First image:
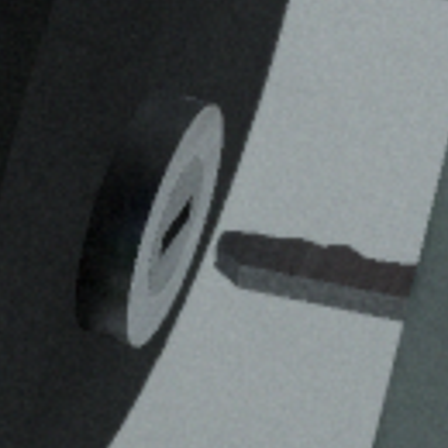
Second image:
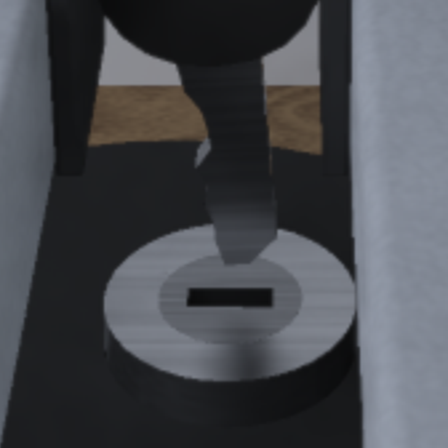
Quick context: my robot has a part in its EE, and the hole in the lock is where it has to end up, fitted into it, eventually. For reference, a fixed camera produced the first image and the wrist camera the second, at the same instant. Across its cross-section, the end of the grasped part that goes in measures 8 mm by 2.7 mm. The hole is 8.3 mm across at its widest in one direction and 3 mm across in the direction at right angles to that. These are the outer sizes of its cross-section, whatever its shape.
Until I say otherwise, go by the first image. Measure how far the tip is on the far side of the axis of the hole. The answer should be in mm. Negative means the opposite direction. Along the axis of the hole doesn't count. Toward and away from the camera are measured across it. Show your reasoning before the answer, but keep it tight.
The first image: tip at (218, 248), hole at (175, 226)
The second image: tip at (237, 255), hole at (230, 297)
Let g be the gap along the axis, d the offset away from the first image's camera, and s the offset downward in the first image
s ≈ 0.8 mm
In the first image it looks 4.5 mm out along the axis: 0.98 g + 0.21 d = 4.5
In the second image it looks 0.8 mm across the axis (right is positive): -0.8 d + 0.6 s = 0.8
Solving: g = 4.7 mm, d = -0.4 mm
=> -0.4
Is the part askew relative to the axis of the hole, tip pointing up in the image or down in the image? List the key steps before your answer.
Tip at (218, 248)
10 mm back along its center line: (321, 269)
If it were straight, that would be at (318, 279)
The difference has a component of 10.5 px up in the image
At about 10.66 px/mm, that's 10.5 / 10.66 = 1.0 mm
Its back end leans asin(1.0 / 10) = 6° that way, so its tip points down in the image
=> down
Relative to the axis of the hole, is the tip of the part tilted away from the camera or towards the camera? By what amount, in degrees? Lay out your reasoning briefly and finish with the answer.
Tip at (218, 248)
10 mm back along its center line: (321, 269)
If it were straight, that would be at (318, 279)
The difference has a component of 0.2 px away from the camera
At about 1.72 px/mm, that's 0.2 / 1.72 = 0.1 mm
Its back end leans asin(0.1 / 10) = 1° that way, so its tip points towards the camera
=> towards, 1°
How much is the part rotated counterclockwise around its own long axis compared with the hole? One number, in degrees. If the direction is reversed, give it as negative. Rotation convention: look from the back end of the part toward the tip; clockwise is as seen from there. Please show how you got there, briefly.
Across its tip, its midline runs from (217, 259) to (219, 236)
Matched to the hole, that would run from (217, 259) to (219, 236)
So it's rolled about 0°
=> 0
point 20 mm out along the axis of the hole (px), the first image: (375, 288)
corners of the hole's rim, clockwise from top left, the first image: (192, 193), (188, 218), (158, 260), (162, 234)
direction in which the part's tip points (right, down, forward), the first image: [-0.91, -0.23, 0.34]
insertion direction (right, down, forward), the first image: [-0.88, -0.33, 0.34]
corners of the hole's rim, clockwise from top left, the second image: (188, 288), (273, 288), (273, 307), (186, 307)
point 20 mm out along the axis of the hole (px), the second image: (227, 122)
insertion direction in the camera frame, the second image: [0.00, 0.91, 0.42]
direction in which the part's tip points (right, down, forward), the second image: [0.07, 0.87, 0.49]
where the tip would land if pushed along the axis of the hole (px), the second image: (238, 295)
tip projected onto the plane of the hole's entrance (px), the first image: (172, 233)
